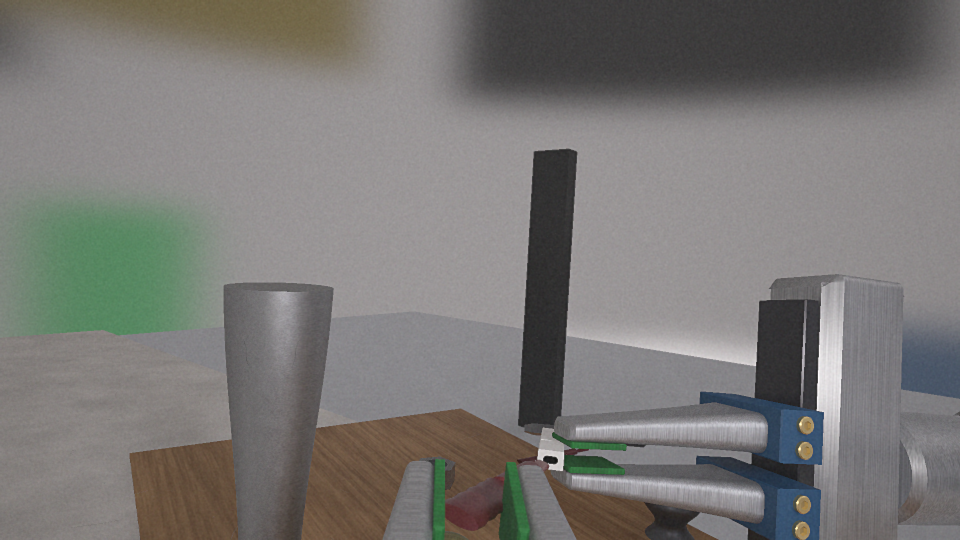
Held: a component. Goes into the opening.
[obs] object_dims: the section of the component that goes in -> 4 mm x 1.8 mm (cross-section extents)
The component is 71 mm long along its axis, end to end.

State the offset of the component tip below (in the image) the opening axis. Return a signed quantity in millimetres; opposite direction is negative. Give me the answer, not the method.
-0.8
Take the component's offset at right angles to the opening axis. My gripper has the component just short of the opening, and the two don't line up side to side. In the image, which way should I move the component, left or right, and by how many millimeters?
Right, 1.9 mm
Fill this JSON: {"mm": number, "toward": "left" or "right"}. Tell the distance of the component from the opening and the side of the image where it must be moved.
{"mm": 1.9, "toward": "right"}
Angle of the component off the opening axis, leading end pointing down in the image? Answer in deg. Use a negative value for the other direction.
+5
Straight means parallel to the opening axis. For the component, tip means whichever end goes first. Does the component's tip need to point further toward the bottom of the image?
No
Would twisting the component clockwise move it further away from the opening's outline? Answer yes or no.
Yes
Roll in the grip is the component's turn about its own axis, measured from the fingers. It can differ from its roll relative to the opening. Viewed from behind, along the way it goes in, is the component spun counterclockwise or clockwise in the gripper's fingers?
clockwise
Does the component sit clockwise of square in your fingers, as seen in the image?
Yes
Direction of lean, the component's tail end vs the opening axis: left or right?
left
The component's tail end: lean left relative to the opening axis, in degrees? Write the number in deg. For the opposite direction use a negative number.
+10
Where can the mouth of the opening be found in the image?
(550,459)
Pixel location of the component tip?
(543,464)
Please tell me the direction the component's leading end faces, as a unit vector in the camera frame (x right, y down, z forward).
[0.31, 0.19, 0.93]
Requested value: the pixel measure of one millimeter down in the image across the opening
3.4
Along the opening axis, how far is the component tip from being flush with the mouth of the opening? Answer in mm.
Can't tell exactly from nearly end-on: probably 0 to 14 mm. A side view would settle it.
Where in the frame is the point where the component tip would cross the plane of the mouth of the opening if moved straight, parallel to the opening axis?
(544,456)
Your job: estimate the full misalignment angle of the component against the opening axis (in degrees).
11 degrees
